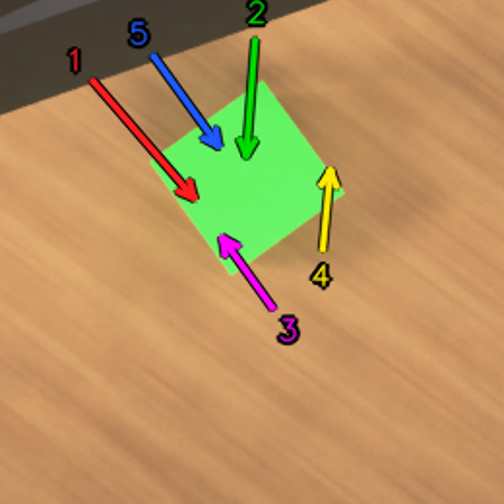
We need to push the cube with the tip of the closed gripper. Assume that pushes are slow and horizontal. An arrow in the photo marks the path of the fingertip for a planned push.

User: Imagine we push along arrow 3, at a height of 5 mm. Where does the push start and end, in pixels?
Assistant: From (272, 308) to (222, 238)

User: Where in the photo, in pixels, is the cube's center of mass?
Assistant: (246, 178)

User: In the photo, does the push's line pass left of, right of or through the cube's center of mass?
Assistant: Left of it

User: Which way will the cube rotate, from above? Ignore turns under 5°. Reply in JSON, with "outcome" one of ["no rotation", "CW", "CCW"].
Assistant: {"outcome": "CW"}
